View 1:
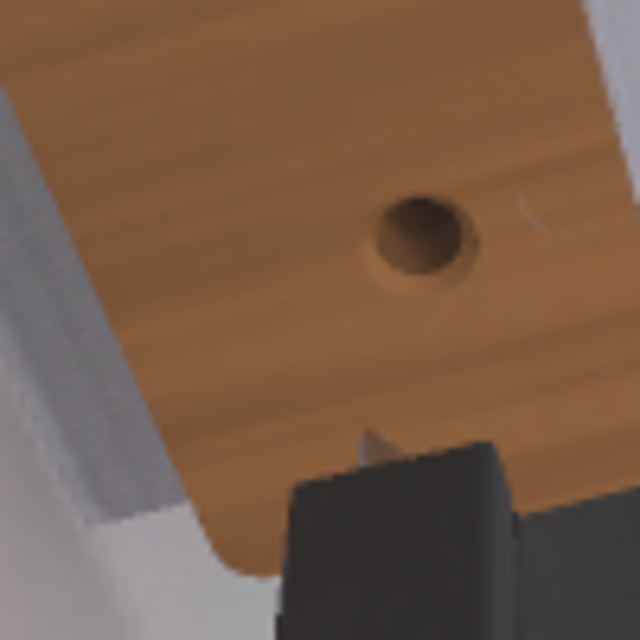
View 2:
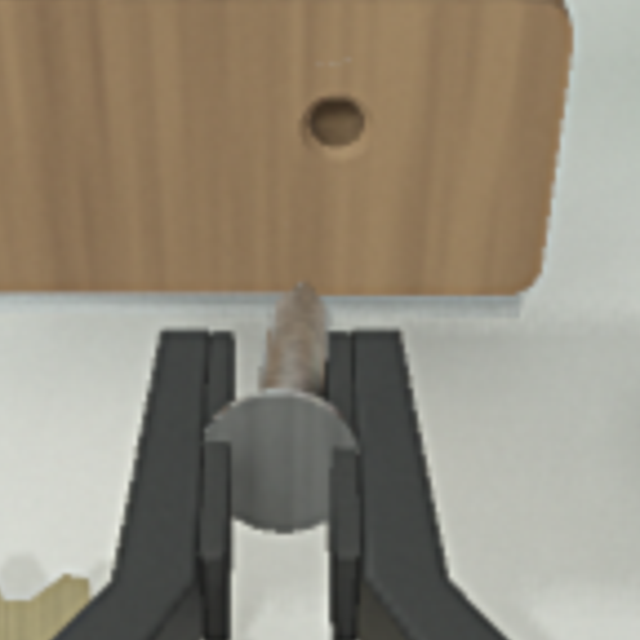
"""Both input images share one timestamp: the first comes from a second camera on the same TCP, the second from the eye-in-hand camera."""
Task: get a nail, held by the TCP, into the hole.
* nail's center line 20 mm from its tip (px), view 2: (293, 367)
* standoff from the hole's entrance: 27.1 mm
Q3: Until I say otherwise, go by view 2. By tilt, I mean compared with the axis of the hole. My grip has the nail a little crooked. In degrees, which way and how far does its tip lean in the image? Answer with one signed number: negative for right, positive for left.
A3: -3°
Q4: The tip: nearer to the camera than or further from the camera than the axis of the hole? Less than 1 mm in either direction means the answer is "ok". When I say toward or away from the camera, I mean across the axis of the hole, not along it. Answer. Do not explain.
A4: further
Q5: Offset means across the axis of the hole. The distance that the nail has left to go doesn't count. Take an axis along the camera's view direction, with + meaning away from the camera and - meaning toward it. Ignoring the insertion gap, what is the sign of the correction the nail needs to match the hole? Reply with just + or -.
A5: -
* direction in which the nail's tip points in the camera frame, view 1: [-0.22, -0.57, 0.79]
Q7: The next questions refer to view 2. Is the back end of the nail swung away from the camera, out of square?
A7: No
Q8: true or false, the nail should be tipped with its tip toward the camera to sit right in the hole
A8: true
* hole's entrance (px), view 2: (337, 128)
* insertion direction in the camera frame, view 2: [0.01, -0.66, 0.75]
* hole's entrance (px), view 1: (418, 246)
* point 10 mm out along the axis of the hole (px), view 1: (423, 322)
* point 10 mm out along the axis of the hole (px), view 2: (338, 172)
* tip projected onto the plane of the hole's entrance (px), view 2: (304, 152)
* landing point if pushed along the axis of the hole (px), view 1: (361, 214)
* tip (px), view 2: (304, 283)
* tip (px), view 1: (367, 435)
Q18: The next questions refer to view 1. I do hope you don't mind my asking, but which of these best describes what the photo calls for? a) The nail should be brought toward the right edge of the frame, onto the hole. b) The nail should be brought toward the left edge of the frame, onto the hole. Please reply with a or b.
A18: a
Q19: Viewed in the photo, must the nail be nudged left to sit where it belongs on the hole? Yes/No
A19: No
